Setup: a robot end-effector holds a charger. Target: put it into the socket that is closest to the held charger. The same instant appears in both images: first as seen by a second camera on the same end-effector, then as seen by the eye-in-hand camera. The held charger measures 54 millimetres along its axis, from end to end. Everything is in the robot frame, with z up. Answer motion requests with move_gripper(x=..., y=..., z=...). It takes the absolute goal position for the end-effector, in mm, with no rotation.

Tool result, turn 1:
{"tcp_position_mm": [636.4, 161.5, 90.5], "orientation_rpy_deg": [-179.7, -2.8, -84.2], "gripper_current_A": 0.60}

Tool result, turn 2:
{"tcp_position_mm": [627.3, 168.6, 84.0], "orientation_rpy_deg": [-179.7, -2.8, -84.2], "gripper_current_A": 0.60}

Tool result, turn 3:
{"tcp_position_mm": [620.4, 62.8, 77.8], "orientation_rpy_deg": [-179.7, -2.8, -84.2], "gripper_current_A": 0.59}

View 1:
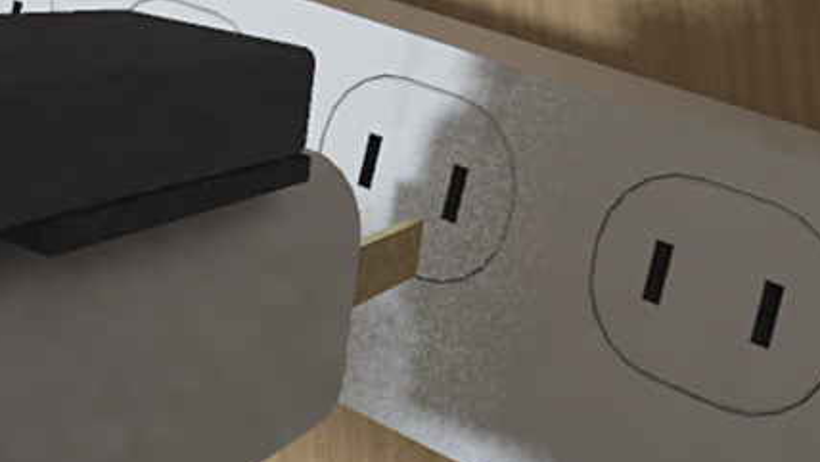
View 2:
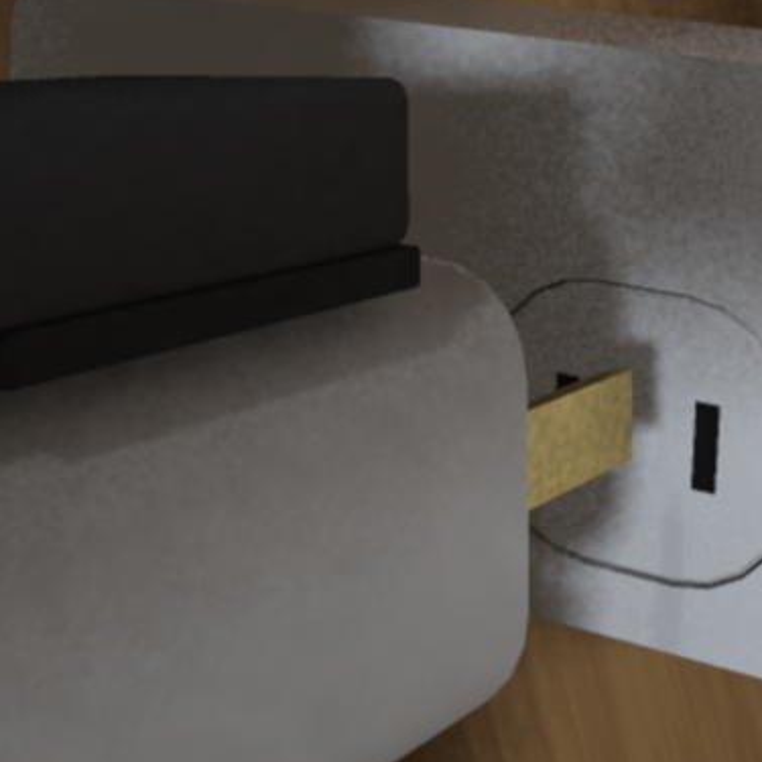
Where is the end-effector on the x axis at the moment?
620.4 mm
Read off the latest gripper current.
0.59 A
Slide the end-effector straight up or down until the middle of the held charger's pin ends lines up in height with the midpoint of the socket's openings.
move_gripper(x=620.4, y=62.8, z=69.1)
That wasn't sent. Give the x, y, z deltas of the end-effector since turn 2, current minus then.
[-6.9, -105.8, -6.2]
